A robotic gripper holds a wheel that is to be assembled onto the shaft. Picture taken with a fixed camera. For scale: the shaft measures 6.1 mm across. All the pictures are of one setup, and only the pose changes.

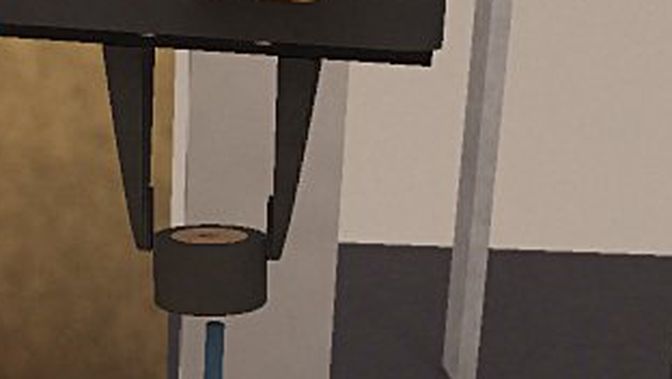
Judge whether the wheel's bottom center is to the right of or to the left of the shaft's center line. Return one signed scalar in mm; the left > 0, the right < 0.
2

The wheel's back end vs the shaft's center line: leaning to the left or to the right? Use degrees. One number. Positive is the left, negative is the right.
2.9

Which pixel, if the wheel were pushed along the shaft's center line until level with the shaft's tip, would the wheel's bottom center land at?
x=209, y=322

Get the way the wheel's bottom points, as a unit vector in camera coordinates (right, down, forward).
[-0.02, 0.94, 0.35]

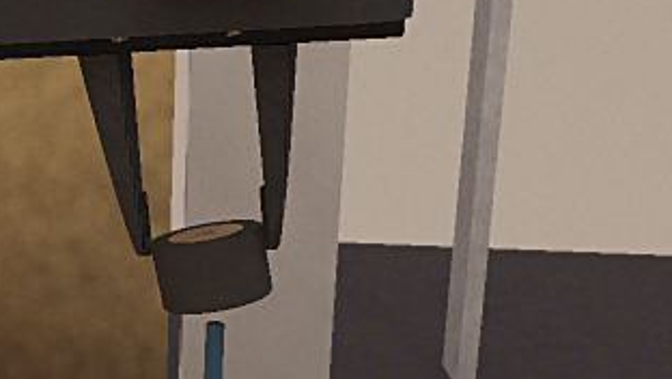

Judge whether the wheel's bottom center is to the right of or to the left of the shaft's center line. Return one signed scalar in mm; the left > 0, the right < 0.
-1

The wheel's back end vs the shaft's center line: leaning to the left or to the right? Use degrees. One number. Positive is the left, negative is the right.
12.7

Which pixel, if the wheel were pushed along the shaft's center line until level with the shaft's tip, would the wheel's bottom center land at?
x=217, y=319

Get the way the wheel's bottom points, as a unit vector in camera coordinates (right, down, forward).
[0.15, 0.93, 0.34]

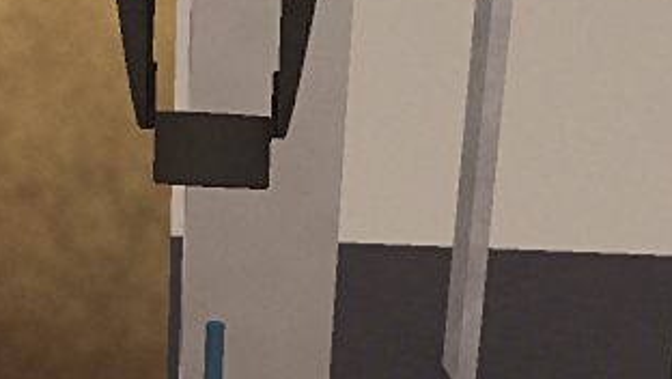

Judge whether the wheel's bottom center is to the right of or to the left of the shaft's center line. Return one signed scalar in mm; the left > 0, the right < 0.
3

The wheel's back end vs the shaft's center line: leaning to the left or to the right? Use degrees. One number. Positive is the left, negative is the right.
0.1

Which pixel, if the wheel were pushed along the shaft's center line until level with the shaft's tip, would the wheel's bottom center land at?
x=206, y=324

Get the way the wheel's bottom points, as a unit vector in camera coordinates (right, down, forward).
[-0.05, 0.98, 0.20]

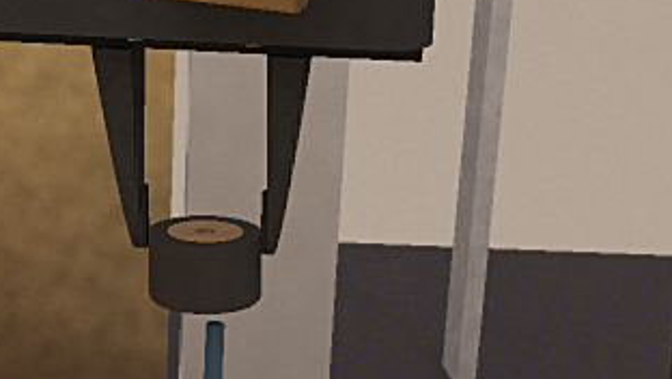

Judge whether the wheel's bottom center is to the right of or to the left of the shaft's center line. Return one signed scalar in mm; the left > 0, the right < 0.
3

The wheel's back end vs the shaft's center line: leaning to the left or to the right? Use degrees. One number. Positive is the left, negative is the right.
2.0

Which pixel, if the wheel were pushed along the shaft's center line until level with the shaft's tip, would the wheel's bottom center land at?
x=204, y=319

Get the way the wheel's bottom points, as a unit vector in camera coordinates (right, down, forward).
[-0.04, 0.90, 0.43]
